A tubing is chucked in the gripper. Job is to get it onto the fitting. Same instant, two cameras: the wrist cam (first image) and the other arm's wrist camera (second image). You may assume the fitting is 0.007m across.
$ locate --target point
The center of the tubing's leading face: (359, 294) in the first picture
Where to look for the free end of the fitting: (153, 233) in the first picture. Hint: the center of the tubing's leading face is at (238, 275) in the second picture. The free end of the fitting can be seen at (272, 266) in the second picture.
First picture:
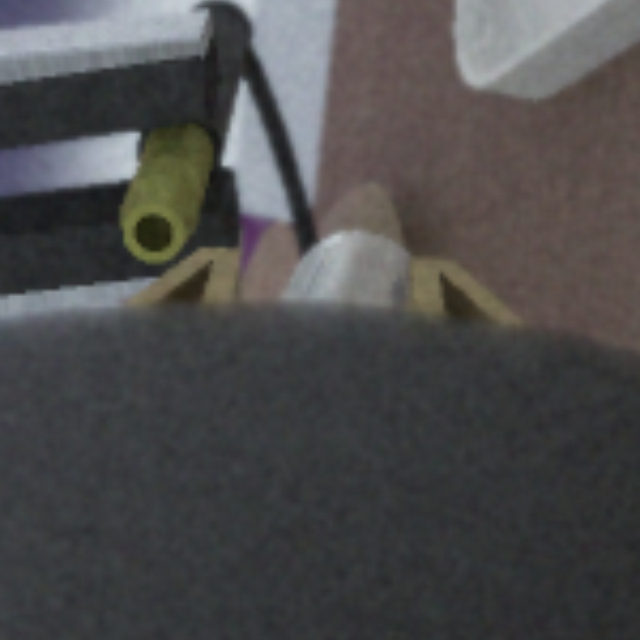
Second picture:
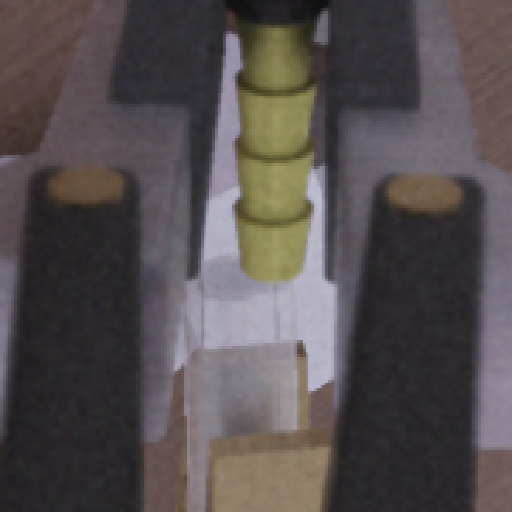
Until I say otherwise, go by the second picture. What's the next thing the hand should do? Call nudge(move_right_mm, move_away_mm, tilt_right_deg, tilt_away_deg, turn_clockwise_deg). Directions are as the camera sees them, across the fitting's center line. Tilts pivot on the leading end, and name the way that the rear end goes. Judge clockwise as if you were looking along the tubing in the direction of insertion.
nudge(3.0, -17.6, -2, 8, 0)

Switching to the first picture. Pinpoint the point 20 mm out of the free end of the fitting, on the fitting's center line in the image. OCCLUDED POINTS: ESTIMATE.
(127, 317)

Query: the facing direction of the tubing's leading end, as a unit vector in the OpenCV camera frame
[0.25, -0.38, 0.89]

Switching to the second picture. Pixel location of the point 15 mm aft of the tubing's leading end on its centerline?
(241, 418)

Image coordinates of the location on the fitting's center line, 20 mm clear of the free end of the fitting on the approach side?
(268, 461)

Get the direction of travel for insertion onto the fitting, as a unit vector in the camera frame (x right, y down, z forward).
[0.03, -0.94, -0.33]

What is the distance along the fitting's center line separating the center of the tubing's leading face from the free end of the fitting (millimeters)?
11.3 mm

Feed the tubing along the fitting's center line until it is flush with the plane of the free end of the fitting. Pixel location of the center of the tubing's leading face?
(239, 170)

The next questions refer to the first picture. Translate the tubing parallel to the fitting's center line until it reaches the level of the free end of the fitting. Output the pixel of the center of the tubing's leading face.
(358, 247)

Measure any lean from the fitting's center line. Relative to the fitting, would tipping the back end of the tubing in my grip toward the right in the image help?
Yes

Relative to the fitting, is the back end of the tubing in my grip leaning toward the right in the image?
No
